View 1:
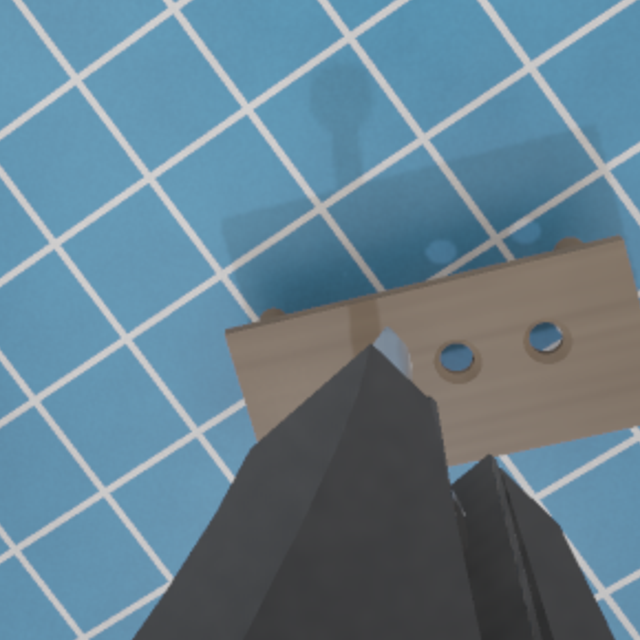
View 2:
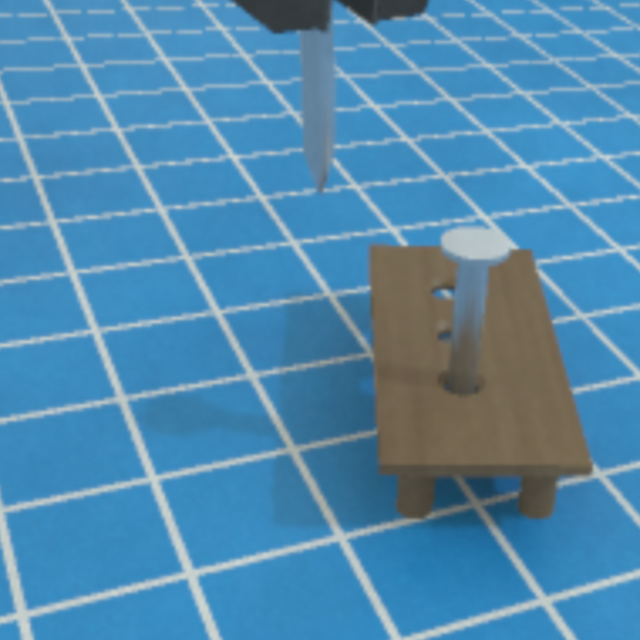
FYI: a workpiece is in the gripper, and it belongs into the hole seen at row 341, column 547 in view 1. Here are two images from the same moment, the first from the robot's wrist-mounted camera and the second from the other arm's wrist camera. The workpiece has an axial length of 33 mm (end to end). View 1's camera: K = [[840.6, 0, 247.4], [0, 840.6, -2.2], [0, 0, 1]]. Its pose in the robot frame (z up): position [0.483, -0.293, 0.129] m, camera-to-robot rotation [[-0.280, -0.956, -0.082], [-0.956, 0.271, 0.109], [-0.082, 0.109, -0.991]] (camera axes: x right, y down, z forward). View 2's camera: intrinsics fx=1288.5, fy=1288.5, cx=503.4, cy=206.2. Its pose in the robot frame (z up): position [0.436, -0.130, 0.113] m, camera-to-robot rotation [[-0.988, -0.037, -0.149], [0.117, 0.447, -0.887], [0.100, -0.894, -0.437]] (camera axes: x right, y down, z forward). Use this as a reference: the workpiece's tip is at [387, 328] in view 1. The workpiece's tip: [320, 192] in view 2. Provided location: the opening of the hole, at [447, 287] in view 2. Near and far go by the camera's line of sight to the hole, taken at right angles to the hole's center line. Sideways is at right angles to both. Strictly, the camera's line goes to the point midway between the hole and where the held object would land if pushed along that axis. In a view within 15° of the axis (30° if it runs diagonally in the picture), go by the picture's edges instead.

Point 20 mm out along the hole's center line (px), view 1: [593, 427]
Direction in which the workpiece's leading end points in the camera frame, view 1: [0.13, -0.07, 0.99]
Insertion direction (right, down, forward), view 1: [0.08, -0.11, 0.99]
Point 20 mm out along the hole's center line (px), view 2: [457, 173]
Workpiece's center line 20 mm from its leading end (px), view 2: [317, 53]
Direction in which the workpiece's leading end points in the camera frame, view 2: [-0.05, 0.88, 0.47]
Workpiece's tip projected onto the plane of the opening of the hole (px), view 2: [313, 354]
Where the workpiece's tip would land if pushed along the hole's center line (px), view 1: [372, 239]

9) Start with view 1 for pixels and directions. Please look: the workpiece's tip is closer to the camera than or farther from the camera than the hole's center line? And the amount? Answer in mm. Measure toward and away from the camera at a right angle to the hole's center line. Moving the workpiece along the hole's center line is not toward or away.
Closer, 22.3 mm

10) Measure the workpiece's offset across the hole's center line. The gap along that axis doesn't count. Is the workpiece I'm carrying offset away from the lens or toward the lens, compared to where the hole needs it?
It's offset toward the lens.
